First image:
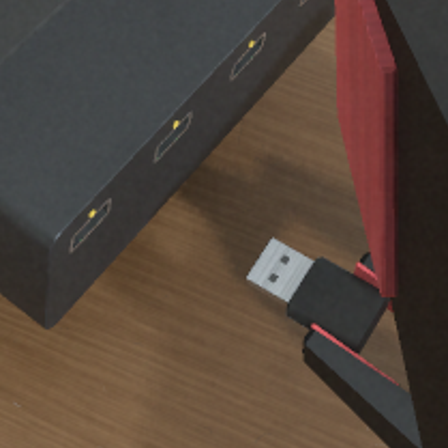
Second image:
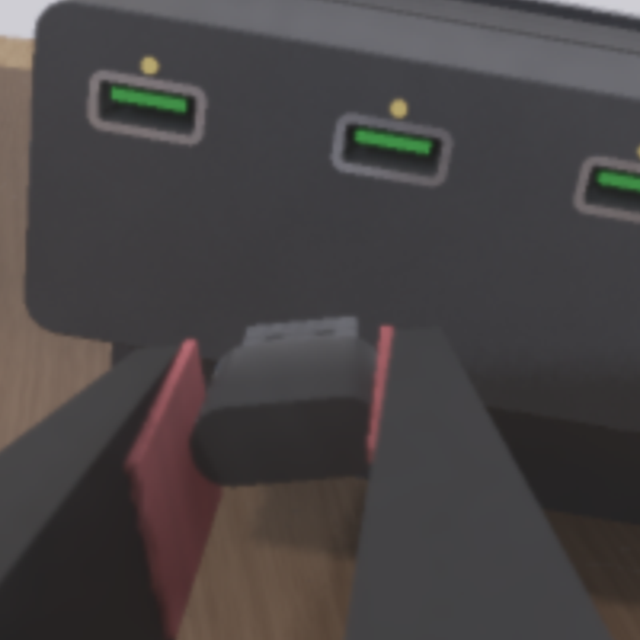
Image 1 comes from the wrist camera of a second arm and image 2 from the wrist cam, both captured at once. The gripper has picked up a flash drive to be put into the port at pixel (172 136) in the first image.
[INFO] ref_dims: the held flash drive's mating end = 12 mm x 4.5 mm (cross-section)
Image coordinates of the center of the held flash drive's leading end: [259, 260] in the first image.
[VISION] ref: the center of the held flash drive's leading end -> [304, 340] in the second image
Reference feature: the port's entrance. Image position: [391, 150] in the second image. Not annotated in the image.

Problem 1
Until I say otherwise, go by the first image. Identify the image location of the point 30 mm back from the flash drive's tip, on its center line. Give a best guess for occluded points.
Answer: [370, 324]
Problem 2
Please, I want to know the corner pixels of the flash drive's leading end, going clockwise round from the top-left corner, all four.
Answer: [271, 236], [273, 243], [247, 284], [245, 277]
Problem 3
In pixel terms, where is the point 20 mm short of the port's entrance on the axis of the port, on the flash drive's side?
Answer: [240, 182]
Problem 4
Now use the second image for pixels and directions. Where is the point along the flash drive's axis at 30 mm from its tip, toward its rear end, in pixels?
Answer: [287, 440]
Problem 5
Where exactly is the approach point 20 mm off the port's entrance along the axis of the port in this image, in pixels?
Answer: [386, 192]
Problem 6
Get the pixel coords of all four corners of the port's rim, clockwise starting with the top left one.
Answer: [346, 121], [444, 138], [436, 178], [339, 161]
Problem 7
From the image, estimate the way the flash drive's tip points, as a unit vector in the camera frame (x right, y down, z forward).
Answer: [0.01, -0.32, 0.95]
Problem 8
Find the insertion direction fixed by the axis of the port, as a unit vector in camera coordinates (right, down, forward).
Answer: [0.06, -0.42, 0.90]
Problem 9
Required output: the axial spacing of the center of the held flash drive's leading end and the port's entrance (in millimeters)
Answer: 32.3 mm
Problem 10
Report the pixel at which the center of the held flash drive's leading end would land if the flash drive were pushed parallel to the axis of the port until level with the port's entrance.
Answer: [328, 247]
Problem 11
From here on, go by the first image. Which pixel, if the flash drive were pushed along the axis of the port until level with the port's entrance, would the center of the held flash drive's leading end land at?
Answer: [152, 184]
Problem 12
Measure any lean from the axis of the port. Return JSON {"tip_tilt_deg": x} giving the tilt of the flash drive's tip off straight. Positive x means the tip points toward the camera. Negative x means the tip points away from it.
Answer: {"tip_tilt_deg": -5.1}
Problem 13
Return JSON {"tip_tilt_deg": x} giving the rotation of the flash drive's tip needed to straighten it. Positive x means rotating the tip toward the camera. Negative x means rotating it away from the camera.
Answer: {"tip_tilt_deg": 5.1}
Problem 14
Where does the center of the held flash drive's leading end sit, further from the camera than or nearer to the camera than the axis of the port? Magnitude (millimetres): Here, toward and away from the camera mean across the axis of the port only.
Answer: Further, 9.5 mm
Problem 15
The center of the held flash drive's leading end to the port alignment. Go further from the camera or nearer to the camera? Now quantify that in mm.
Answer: Nearer, 9.5 mm
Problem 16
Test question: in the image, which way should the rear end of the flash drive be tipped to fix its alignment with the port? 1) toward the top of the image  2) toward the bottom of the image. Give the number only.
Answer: 2
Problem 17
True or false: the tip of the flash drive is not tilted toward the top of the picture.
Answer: True
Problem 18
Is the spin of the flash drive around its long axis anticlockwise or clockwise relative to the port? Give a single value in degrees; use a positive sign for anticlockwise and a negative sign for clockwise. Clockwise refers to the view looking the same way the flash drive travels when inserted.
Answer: 15.0
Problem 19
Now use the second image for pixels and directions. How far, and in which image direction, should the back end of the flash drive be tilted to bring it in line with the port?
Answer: 1.7° to the left
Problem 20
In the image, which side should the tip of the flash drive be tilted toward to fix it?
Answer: Right
